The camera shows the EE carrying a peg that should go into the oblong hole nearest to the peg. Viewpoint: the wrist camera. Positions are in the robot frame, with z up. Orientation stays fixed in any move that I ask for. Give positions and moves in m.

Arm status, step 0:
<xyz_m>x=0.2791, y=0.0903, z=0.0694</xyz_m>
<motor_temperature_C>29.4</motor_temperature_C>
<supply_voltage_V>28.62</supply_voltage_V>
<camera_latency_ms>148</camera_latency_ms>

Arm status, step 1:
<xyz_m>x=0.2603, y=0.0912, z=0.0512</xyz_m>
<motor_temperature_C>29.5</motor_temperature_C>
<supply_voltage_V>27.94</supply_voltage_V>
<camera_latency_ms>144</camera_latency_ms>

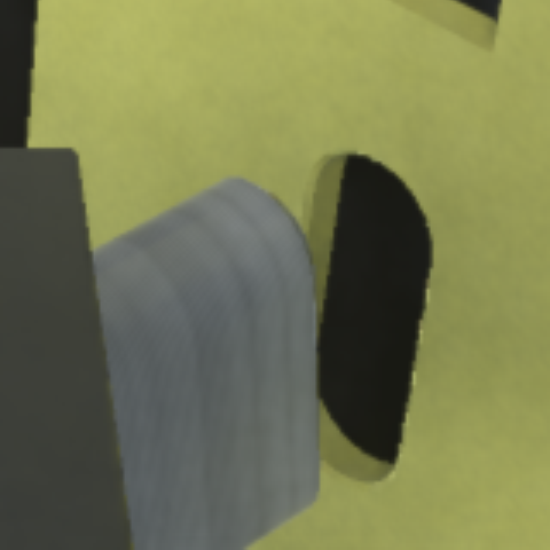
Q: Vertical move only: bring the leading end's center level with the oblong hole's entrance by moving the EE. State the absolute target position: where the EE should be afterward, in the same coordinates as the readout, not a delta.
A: x=0.2603, y=0.0912, z=0.0421
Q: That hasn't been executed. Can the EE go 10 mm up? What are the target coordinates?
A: x=0.2603, y=0.0912, z=0.0612
